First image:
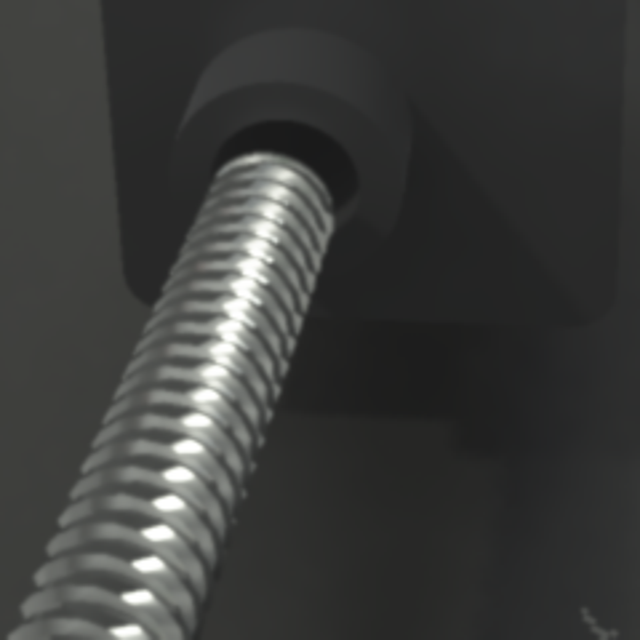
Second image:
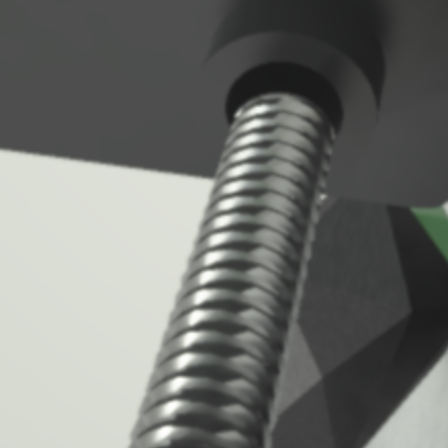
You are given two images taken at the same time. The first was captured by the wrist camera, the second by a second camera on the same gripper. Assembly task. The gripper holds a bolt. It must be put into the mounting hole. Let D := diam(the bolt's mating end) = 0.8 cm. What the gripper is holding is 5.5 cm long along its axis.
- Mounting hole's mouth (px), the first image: (284, 184)
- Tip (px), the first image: (272, 204)
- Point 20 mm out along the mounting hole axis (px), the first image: (216, 431)
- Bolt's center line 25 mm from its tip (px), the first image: (140, 545)
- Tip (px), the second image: (283, 130)
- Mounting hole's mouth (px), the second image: (284, 112)
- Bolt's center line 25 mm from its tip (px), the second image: (207, 416)
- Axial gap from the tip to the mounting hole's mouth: 1.6 mm
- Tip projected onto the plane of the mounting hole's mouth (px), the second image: (287, 117)
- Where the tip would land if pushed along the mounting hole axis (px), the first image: (276, 188)
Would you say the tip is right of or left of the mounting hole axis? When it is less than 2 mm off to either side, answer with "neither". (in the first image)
neither
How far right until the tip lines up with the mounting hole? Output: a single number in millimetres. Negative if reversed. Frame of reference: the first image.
0.4
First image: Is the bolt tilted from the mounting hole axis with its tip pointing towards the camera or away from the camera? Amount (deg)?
Towards, 1°
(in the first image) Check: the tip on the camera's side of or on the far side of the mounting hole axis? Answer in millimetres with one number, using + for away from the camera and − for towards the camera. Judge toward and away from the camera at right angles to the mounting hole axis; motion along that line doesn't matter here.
0.4
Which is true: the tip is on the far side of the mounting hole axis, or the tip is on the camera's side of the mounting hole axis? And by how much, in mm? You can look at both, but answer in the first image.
Far side, 0.4 mm
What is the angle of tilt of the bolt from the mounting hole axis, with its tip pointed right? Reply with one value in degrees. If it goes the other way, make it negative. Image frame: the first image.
4
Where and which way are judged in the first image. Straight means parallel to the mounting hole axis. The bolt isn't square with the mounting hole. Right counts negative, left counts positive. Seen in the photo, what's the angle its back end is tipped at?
4°
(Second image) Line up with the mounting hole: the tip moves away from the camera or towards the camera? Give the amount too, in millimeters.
Towards, 0.5 mm
